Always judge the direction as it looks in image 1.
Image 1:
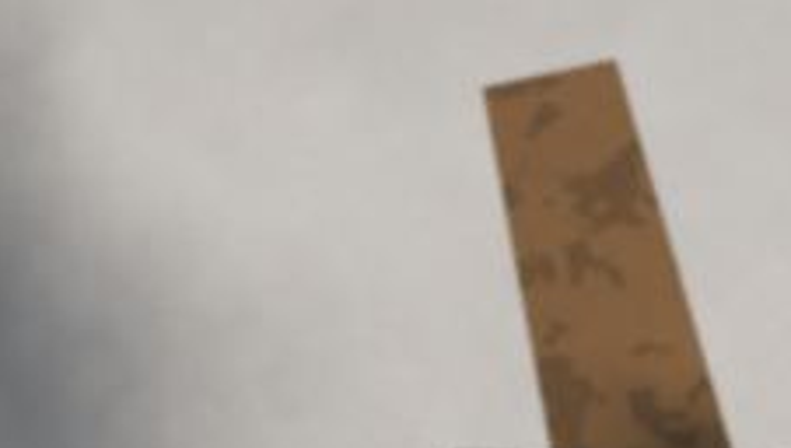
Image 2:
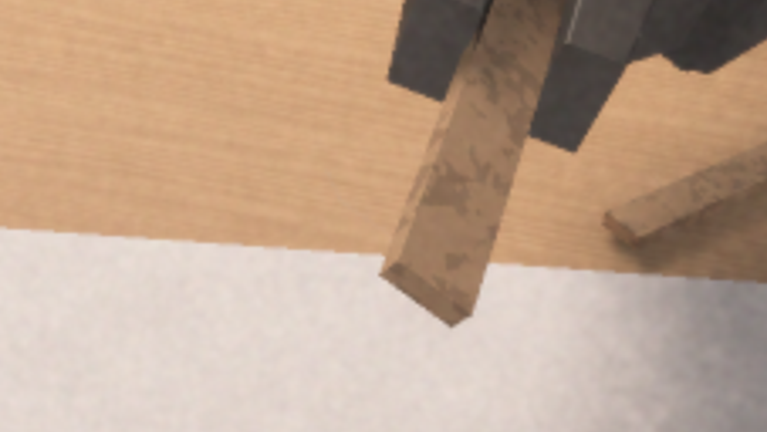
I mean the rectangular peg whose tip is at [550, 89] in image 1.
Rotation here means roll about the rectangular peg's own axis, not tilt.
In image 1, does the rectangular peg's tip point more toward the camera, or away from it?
Away
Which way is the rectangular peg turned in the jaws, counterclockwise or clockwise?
Counterclockwise
